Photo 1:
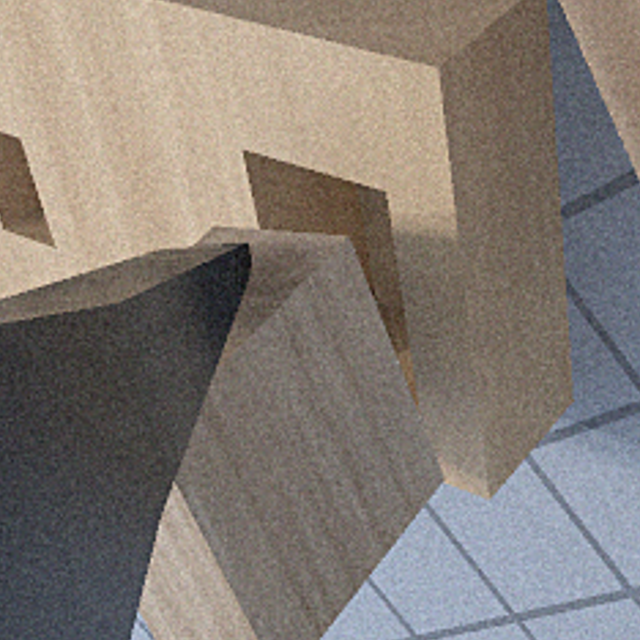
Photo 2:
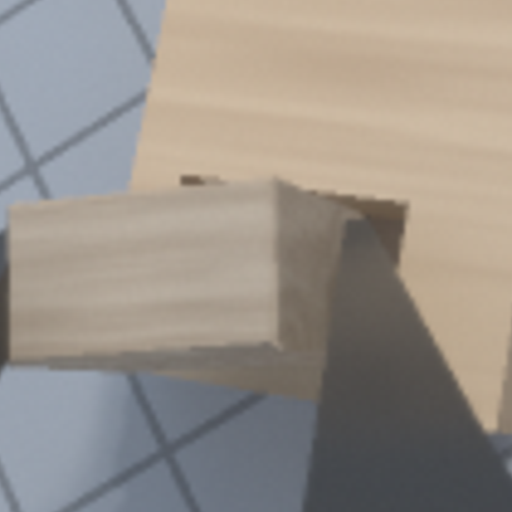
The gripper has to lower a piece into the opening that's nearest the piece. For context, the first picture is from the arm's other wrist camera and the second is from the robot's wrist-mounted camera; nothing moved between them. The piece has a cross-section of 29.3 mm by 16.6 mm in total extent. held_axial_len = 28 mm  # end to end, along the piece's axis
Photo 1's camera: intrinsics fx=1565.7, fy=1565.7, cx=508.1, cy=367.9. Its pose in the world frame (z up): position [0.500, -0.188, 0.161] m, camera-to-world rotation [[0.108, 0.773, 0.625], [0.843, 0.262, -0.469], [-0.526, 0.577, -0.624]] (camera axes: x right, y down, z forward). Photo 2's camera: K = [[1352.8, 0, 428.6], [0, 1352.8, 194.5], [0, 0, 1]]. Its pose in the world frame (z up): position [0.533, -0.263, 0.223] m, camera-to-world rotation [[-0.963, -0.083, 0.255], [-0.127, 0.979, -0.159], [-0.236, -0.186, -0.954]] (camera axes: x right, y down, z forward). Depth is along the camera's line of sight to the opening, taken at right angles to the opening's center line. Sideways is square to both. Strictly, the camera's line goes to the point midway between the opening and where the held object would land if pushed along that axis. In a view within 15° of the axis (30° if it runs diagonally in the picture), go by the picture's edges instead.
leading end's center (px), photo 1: x=336, y=351
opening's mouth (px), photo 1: x=335, y=294
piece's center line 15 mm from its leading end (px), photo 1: x=245, y=450
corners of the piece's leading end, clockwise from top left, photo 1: x=226, y=228, x=349, y=237, x=440, y=468, x=325, y=448
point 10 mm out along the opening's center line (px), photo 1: x=275, y=350
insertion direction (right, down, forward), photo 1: [0.53, -0.58, 0.62]
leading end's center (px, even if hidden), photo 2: x=250, y=295
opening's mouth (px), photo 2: x=280, y=257
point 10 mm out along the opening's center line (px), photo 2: x=251, y=245
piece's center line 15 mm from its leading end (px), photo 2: x=194, y=284
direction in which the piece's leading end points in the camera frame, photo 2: [0.28, 0.15, 0.95]
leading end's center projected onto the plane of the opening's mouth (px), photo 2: x=272, y=302
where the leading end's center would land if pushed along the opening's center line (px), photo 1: x=379, y=309
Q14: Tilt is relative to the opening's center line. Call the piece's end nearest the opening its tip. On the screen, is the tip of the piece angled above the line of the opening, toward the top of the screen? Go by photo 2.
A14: Yes
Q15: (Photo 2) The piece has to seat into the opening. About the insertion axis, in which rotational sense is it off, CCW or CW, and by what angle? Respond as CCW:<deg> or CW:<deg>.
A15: CCW:11.9
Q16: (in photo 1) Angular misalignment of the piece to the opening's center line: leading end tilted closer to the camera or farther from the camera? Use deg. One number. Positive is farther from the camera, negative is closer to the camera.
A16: 0.2
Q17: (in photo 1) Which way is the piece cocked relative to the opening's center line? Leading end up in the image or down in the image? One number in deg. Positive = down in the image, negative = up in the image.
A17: -3.1
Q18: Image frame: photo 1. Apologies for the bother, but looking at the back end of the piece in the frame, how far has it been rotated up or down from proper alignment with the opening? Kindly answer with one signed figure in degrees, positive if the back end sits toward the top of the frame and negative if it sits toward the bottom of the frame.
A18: -3.1°
